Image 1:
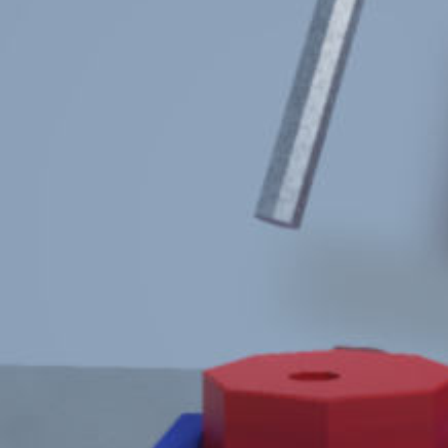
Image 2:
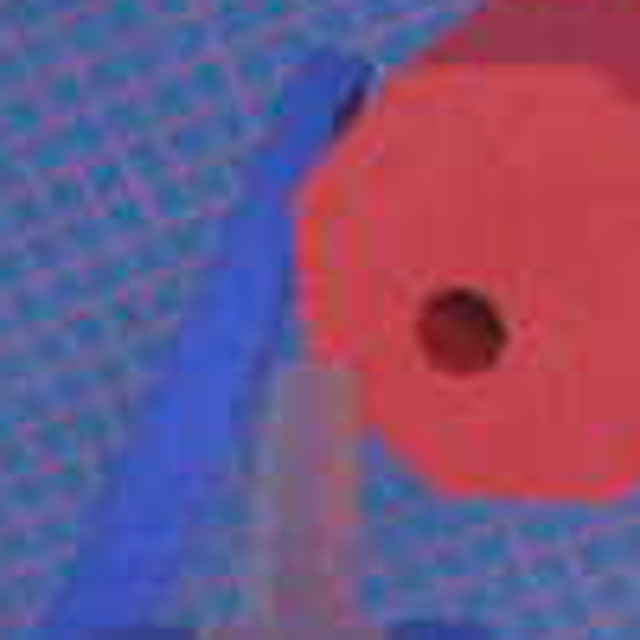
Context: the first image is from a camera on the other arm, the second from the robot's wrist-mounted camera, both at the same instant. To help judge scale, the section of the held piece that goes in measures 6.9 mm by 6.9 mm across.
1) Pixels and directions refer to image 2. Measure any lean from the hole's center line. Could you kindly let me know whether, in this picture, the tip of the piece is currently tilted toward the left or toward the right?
The tip is tilted toward the left.

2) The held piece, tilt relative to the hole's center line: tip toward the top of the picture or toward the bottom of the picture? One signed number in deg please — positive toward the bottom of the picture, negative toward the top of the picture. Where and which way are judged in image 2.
4

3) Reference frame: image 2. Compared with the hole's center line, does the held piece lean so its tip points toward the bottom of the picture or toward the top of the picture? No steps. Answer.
down

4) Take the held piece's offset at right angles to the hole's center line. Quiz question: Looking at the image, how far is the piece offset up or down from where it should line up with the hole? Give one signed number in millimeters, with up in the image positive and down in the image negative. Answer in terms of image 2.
+2 mm

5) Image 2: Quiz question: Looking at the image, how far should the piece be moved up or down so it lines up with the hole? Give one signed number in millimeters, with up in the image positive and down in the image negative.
-2 mm
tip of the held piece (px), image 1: (276, 222)
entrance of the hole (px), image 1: (314, 376)
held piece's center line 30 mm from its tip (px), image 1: (327, 45)
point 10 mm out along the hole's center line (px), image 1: (314, 312)
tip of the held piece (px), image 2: (312, 403)
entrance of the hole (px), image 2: (460, 332)
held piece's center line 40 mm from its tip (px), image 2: (299, 602)
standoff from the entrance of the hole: 24 mm
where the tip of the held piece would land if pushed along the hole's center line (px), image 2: (399, 305)
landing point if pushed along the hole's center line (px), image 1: (276, 376)
